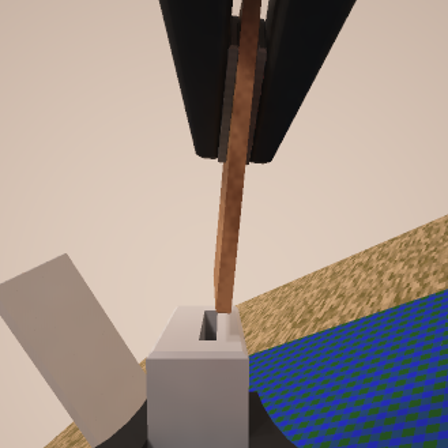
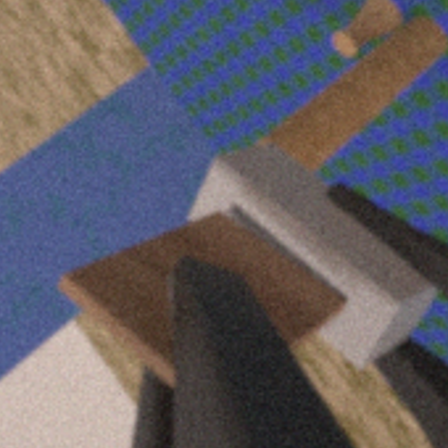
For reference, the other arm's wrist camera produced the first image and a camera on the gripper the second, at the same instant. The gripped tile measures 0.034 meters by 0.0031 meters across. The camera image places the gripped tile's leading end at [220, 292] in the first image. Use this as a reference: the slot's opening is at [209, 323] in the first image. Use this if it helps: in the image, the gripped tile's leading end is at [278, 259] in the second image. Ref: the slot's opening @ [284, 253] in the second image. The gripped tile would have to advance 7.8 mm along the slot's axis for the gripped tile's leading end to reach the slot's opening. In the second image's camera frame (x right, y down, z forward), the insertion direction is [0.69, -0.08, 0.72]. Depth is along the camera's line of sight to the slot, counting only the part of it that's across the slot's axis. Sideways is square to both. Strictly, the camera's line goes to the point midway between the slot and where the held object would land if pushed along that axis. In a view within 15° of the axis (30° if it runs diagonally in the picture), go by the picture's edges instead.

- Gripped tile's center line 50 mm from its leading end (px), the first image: [242, 57]
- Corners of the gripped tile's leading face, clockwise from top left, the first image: [213, 276], [224, 277], [231, 314], [215, 312]
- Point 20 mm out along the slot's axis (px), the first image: [209, 239]
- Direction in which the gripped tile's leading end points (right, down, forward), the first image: [-0.09, 0.96, 0.25]
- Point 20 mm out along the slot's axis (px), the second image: [232, 275]
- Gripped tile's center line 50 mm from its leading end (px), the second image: [154, 329]
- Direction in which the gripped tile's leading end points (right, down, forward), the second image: [0.59, -0.05, 0.81]
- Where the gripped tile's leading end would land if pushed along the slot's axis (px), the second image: [297, 250]
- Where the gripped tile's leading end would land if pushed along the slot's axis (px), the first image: [220, 325]

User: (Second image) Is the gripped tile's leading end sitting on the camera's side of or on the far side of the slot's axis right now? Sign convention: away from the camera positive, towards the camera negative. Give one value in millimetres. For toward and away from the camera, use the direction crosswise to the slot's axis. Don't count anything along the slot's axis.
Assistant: -3.6

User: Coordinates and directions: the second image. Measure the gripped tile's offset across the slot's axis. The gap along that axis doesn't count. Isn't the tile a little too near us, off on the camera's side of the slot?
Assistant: Yes

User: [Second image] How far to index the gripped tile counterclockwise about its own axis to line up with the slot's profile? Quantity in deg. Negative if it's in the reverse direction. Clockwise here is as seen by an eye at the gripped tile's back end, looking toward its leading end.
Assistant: -2

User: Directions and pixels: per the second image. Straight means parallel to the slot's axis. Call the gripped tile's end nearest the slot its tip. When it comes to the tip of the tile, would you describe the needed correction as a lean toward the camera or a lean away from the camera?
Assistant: Toward

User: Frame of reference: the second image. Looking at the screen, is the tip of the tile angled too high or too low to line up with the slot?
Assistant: Too high

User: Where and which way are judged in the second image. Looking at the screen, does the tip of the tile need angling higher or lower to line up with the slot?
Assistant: Lower
